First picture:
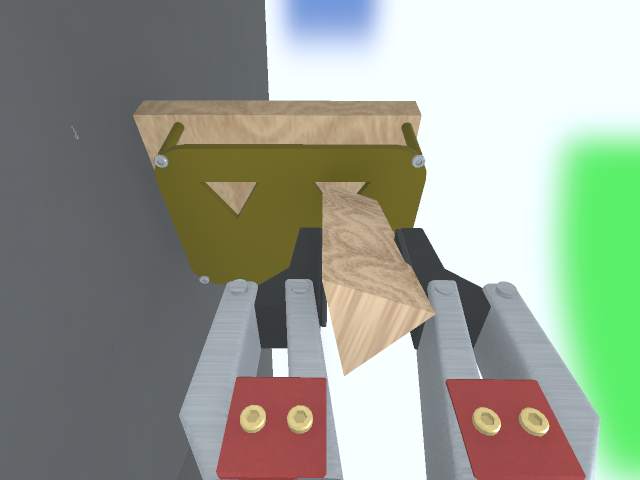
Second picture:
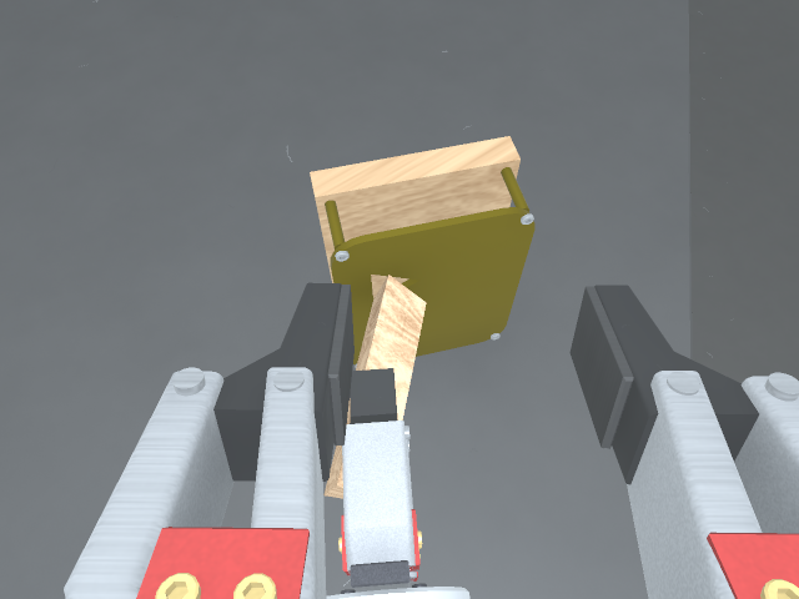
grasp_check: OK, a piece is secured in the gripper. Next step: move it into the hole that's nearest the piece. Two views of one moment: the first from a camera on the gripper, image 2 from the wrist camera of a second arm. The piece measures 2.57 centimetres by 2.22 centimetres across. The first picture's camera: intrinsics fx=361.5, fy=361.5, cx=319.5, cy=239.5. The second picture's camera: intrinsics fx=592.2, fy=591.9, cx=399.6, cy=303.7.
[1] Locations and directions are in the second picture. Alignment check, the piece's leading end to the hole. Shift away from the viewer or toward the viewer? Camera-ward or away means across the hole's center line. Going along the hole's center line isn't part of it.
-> away
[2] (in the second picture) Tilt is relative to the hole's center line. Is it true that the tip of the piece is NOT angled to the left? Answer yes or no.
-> yes
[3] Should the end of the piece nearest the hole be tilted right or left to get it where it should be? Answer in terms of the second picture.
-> left
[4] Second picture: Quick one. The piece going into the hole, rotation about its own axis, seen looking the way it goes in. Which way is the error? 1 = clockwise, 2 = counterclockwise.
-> 1
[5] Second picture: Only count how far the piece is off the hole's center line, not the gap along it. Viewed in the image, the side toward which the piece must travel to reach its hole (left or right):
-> Left
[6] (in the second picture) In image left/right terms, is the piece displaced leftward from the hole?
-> No
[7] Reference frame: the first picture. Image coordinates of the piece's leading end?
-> [344, 206]
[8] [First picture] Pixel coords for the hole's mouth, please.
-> [340, 195]
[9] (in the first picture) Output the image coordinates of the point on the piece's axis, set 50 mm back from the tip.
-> [352, 250]
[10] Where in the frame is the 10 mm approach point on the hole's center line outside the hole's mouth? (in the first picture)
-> [341, 209]
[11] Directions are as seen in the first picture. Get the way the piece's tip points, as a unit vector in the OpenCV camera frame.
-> [0.01, -0.37, 0.93]
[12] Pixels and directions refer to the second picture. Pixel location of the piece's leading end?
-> [396, 292]
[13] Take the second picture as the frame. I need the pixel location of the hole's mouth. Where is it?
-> [388, 286]
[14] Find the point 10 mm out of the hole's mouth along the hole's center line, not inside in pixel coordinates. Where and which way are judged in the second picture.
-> [393, 305]
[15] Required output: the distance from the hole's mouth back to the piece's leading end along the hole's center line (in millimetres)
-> 4.9 mm
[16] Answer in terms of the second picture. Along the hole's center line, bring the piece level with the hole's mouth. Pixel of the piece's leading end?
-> [393, 283]
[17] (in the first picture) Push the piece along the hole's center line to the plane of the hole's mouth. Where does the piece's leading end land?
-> [343, 199]
